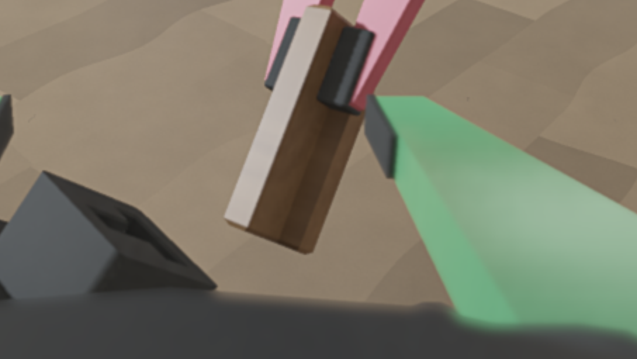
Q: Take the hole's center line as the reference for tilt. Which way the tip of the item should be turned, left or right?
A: It should be turned to the left.

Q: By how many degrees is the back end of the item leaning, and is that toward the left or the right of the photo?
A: 13°, toward the left.

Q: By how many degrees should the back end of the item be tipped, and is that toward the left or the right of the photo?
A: 13°, toward the right.

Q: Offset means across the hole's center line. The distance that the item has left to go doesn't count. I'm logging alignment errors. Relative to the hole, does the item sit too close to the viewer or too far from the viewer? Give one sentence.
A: It sits too far from the viewer.

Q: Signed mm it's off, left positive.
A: -23.9 mm

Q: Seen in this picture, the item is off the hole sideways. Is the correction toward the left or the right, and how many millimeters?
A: Toward the left, 23.9 mm

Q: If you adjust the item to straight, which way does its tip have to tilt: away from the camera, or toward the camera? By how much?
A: Away from the camera, 9 degrees

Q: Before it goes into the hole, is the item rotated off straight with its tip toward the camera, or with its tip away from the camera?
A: It's rotated with its tip toward the camera.
